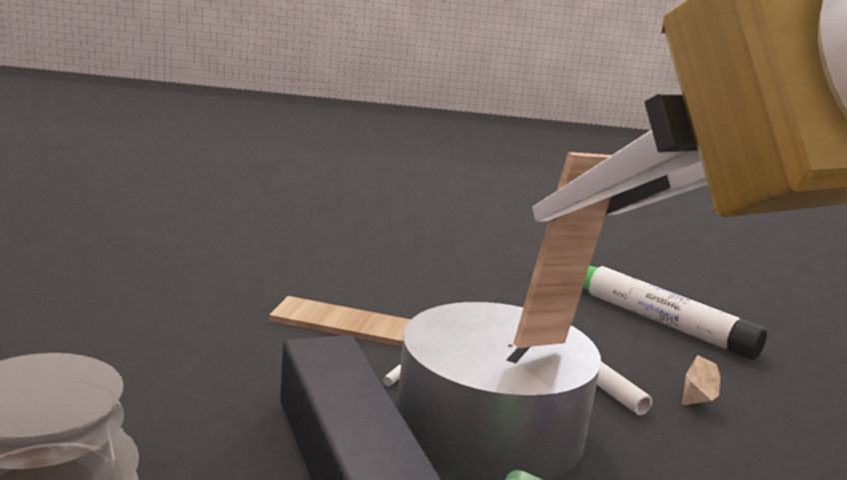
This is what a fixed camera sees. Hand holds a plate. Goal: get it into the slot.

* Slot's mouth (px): (521, 349)
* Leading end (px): (539, 343)
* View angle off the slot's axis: 63.7°
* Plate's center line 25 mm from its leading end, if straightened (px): (549, 285)

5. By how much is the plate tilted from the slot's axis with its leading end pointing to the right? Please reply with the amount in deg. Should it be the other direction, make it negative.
-6.7

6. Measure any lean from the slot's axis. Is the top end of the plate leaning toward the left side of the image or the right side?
Right side

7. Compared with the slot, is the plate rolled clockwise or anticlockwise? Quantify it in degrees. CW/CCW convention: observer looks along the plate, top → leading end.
31.6° clockwise

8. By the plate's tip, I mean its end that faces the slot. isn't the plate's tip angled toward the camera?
yes
